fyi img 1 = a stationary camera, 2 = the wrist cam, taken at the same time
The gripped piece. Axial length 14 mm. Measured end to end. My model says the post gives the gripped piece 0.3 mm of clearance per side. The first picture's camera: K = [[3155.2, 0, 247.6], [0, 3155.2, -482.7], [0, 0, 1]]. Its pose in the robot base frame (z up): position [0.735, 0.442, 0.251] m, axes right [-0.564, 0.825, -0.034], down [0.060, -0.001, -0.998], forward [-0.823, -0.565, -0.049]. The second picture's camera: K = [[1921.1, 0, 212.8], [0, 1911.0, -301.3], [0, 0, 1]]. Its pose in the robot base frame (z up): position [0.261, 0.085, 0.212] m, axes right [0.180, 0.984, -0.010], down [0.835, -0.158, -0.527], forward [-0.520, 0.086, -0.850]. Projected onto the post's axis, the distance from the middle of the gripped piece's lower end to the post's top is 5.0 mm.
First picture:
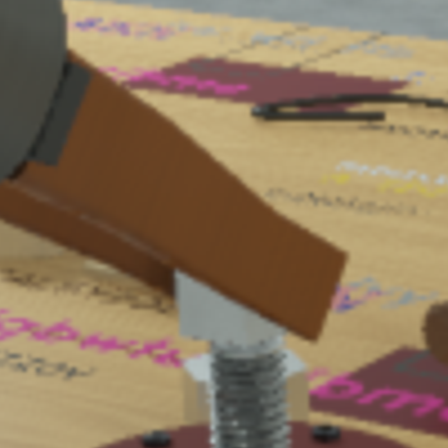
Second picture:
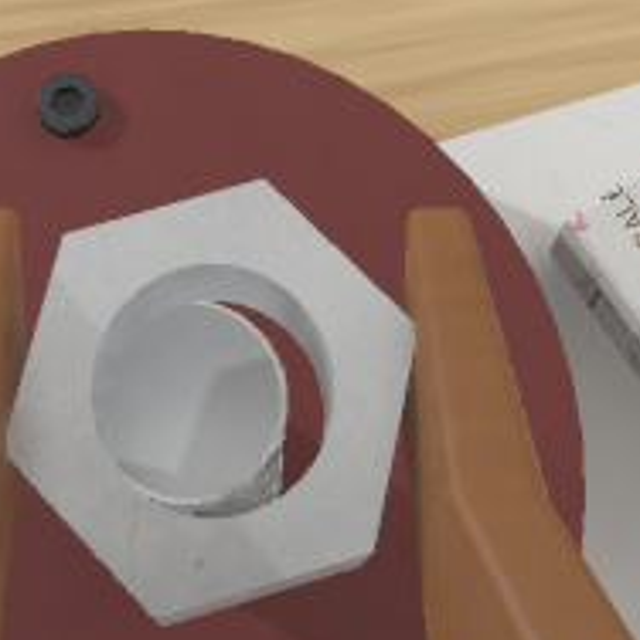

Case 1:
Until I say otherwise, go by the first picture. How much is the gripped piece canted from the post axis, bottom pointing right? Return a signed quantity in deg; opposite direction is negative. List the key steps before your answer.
Bottom at (245,319)
10 mm back along its center line: (241,271)
If it were straight, that would be at (243,270)
The difference has a component of 2.0 px left
At about 5.06 px/mm, that's 2.0 / 5.06 = 0.4 mm
Its back end leans asin(0.4 / 10) = 2° that way, so its bottom points right
Answer: +2
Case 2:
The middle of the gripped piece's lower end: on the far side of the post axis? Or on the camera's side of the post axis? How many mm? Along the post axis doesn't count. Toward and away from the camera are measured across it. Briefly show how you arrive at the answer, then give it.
Bottom at (245,319), post at (246,340)
Gap along the axis ≈ 5.0 mm
Pushed straight on, it lands at (246,344)
Its miss has a component of 4.8 px towards the camera
Scale that way ≈ 1.56 px/mm
Offset = 4.8 / 1.56 = 3.1 mm
Answer: Camera's side, 3.1 mm
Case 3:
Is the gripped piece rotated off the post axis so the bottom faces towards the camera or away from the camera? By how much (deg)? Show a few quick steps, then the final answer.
If it were straight, the gripped piece would be seen about 73° from end-on
It's seen about 70° from end-on
Its back end leans 73 - 70 = 3° towards the camera, so its bottom points away from the camera
Answer: Away, 3°
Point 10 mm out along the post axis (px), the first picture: (244,290)
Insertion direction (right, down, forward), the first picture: [0.03, 1.00, 0.05]
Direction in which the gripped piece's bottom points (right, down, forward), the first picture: [0.07, 0.99, 0.10]
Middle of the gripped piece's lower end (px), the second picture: (212,415)
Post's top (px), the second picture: (186,398)
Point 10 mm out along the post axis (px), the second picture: (183,368)
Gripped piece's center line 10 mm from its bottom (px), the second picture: (212,395)
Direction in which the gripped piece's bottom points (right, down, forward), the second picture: [0.00, 0.47, 0.88]
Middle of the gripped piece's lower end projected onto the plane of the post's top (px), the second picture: (213,428)
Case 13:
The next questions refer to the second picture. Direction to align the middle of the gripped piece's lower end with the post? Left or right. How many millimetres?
Left, 2.1 mm
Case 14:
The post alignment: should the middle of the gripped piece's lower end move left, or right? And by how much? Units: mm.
Left, 2.1 mm
